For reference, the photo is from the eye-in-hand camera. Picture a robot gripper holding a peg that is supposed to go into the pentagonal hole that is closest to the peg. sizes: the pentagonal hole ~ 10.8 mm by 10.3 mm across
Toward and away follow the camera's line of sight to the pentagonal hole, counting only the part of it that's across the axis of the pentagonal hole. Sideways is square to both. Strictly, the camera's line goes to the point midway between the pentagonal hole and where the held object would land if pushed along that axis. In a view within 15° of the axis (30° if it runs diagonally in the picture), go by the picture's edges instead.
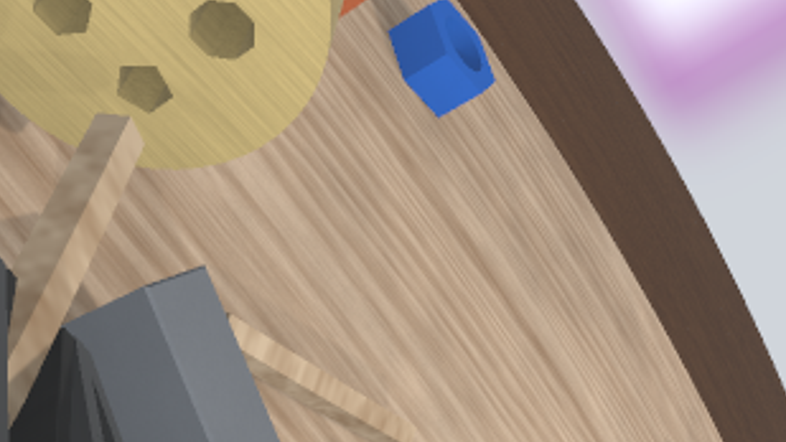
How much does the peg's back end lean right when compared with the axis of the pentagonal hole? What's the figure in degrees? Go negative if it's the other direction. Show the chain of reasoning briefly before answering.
Tip at (116, 133)
30 mm back along its center line: (49, 265)
If it were straight, that would be at (40, 262)
The difference has a component of 9.5 px right
At about 7.3 px/mm, that's 9.5 / 7.3 = 1.3 mm
Its back end leans asin(1.3 / 30) = 2° that way, so its tip points left
Answer: 2

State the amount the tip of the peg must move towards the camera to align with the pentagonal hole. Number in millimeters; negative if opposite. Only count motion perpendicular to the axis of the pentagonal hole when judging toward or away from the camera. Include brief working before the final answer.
Tip at (116, 133), pentagonal hole at (143, 87)
Gap along the axis ≈ 16.0 mm
Pushed straight in, it lands at (148, 78)
Its miss has a component of 10.8 px closer to the camera
Scale that way ≈ 4.39 px/mm
Offset = 10.8 / 4.39 = 2.5 mm
Answer: -2.5

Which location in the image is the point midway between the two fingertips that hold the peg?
(17, 317)

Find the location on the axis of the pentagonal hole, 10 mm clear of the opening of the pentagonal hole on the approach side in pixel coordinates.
(123, 121)
